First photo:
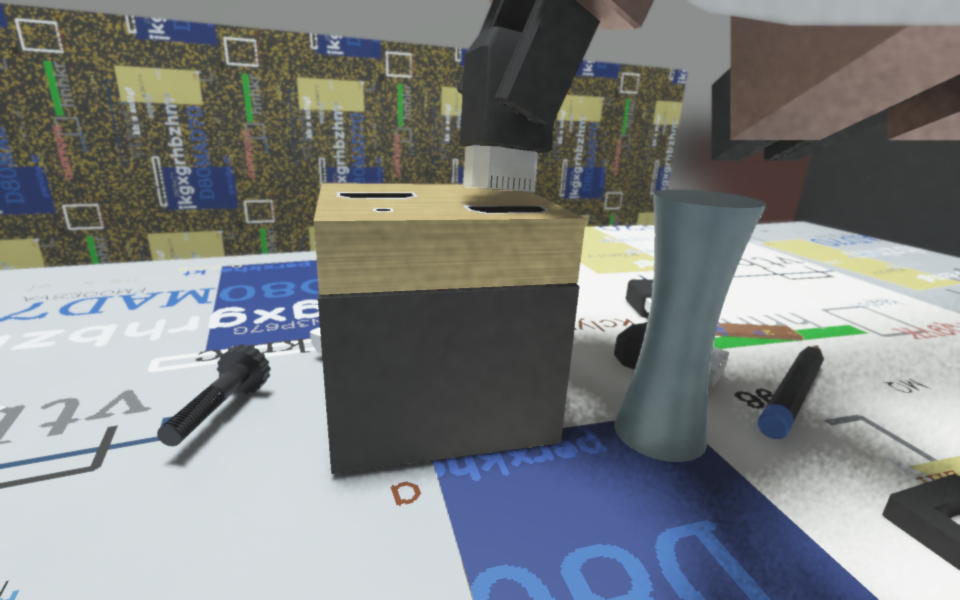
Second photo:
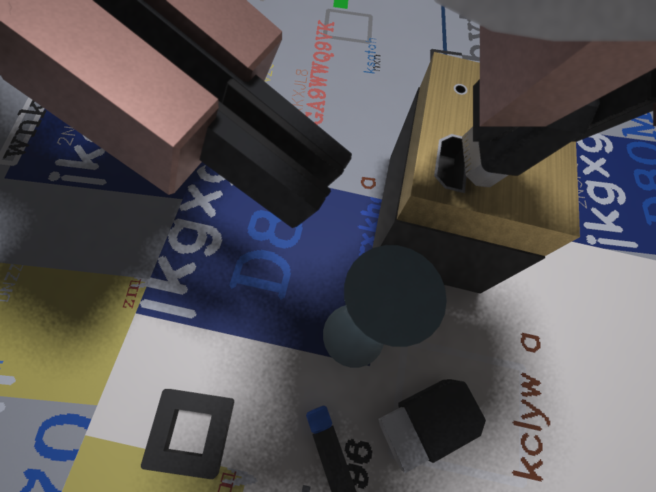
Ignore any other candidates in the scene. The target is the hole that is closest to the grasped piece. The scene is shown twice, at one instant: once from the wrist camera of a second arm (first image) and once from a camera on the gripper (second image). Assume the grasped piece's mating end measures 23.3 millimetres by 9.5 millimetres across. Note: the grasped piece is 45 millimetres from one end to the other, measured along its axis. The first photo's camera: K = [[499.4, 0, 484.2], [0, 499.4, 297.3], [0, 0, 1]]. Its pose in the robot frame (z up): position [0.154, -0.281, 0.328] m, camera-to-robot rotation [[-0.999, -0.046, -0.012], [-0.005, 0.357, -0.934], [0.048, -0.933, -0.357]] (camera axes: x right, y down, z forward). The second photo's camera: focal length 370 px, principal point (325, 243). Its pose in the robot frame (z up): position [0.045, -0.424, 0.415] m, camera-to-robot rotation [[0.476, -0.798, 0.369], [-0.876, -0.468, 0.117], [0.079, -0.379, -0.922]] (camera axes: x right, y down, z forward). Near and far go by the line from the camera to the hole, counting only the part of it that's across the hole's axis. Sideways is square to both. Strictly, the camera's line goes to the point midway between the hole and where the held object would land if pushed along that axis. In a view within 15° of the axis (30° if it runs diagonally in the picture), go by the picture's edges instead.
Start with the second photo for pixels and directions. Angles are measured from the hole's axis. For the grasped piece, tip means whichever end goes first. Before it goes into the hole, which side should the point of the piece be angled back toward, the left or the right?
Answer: It should be angled back toward the right.
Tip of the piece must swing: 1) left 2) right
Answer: 2
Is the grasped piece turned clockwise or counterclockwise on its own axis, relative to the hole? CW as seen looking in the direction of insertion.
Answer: counterclockwise
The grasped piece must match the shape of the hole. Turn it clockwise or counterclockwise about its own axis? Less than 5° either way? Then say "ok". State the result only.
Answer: clockwise
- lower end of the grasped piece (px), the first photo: (502, 190)
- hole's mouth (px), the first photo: (508, 209)
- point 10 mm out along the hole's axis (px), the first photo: (510, 176)
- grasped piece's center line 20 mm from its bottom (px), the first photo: (507, 124)
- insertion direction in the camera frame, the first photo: [-0.05, 0.93, 0.36]
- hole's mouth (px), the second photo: (452, 161)
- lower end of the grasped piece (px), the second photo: (474, 158)
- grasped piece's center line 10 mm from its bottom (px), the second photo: (491, 143)
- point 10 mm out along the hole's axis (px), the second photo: (462, 145)
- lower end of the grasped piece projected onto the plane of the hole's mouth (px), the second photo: (469, 165)
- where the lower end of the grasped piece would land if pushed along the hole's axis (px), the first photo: (501, 205)
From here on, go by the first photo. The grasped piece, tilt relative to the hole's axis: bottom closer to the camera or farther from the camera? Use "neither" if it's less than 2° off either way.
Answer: closer
